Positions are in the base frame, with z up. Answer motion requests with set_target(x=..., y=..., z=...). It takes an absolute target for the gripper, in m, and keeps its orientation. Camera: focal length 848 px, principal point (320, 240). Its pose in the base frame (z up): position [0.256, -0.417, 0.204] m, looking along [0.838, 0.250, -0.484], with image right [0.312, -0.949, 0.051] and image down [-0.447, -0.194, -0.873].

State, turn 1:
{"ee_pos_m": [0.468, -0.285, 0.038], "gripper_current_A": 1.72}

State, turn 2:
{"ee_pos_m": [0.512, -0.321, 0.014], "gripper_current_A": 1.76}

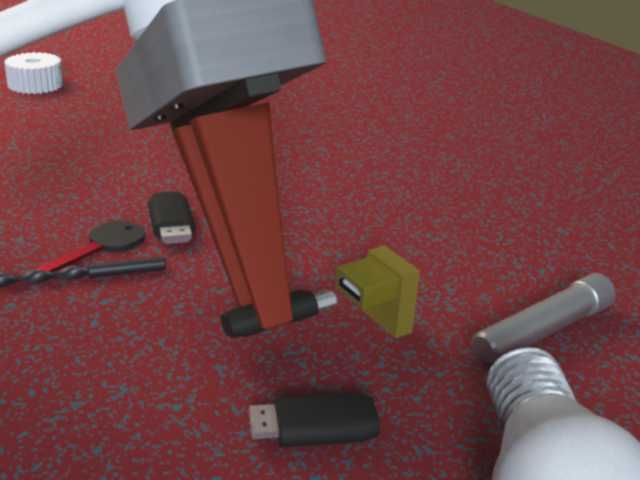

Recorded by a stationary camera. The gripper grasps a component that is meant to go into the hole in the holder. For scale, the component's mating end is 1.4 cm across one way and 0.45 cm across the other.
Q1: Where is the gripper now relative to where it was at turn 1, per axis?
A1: [0.044, -0.036, -0.024]
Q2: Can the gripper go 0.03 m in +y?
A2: set_target(x=0.512, y=-0.291, z=0.014)
